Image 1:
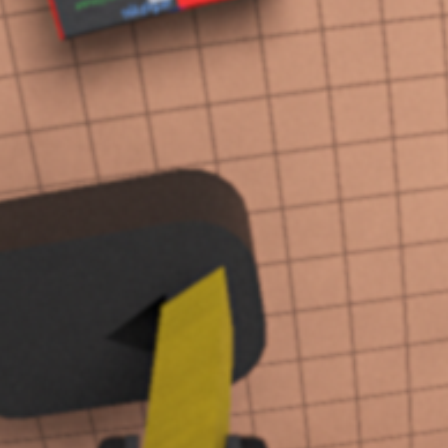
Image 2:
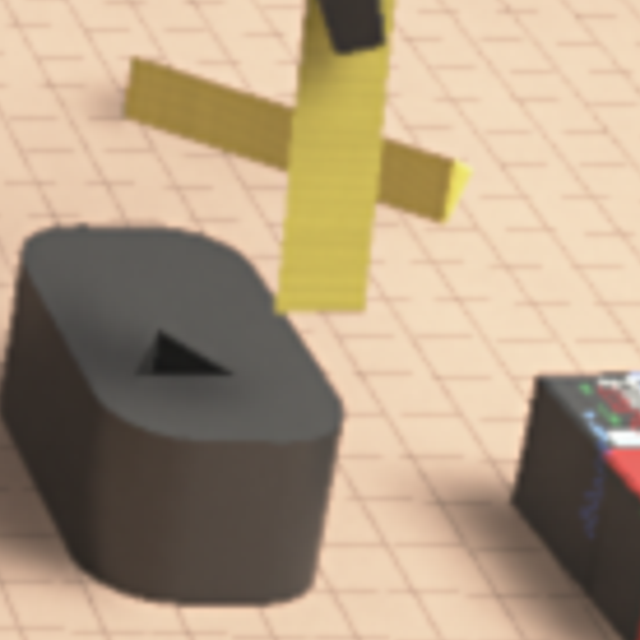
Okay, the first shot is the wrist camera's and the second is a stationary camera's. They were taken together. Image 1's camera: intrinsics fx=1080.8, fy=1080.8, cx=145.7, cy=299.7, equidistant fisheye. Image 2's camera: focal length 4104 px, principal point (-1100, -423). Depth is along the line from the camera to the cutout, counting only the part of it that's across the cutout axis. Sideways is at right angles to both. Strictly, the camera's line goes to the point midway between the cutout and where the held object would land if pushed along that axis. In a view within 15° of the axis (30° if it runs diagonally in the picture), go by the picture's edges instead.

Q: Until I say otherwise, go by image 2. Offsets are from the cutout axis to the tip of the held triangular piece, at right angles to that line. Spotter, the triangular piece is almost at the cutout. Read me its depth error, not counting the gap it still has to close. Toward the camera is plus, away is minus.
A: +5.4 mm
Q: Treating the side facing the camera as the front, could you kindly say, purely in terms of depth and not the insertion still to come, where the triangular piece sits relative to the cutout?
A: In front of it
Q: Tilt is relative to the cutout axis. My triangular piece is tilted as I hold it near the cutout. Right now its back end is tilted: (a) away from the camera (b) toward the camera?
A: a
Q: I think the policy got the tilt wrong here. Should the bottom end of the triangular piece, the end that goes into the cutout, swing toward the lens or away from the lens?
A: away
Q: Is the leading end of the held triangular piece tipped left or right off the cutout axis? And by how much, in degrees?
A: 4 deg right
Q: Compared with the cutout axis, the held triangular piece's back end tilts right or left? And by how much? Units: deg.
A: 4 deg left
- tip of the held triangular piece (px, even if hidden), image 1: (206, 300)
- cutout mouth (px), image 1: (149, 331)
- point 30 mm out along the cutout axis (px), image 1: (145, 438)
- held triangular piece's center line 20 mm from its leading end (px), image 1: (200, 379)
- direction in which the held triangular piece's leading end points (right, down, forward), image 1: [0.08, -0.50, 0.86]
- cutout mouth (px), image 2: (177, 359)
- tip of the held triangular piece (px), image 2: (311, 304)
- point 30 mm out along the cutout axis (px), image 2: (211, 144)
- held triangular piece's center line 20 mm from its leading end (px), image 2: (326, 151)
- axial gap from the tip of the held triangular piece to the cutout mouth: 14.2 mm
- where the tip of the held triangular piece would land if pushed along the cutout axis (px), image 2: (294, 406)
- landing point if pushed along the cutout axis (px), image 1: (203, 258)
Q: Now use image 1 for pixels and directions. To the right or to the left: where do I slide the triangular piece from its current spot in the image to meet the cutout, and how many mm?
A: To the left, 8.4 mm
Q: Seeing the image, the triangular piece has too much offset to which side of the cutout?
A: The right
